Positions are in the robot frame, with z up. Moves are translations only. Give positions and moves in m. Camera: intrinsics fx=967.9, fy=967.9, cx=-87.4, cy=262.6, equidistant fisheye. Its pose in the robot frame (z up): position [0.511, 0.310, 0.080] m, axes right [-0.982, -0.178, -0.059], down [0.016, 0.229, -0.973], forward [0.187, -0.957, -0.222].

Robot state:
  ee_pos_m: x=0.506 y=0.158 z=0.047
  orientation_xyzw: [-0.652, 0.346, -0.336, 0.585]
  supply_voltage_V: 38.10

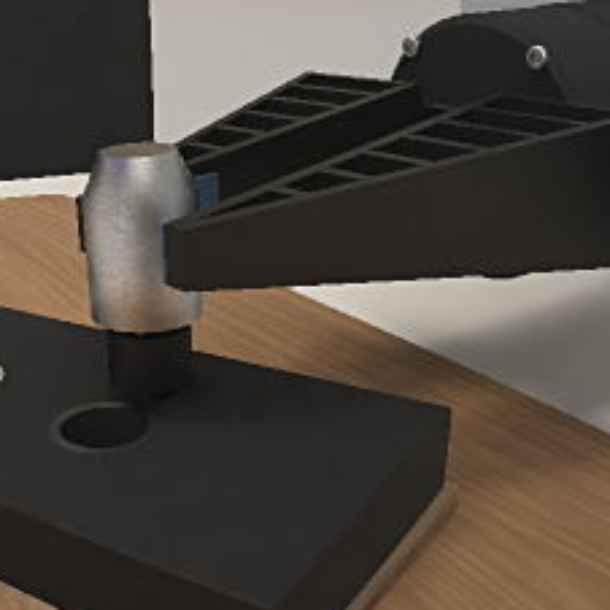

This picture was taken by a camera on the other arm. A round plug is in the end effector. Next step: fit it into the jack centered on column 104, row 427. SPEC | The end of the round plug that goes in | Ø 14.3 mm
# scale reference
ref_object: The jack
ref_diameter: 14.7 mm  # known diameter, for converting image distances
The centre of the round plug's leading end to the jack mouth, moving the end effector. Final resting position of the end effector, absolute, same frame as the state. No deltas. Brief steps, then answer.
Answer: Now at x=0.506 y=0.158 z=0.047
Move by x=0.008 y=0.010 z=-0.003
x: 0.506 + 0.008 = 0.514
y: 0.158 + 0.010 = 0.168
z: 0.047 - 0.003 = 0.044
Answer: x=0.514 y=0.168 z=0.044

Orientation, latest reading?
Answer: [-0.652, 0.346, -0.336, 0.585]

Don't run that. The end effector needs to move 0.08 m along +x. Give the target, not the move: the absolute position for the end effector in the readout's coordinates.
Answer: x=0.586 y=0.158 z=0.047
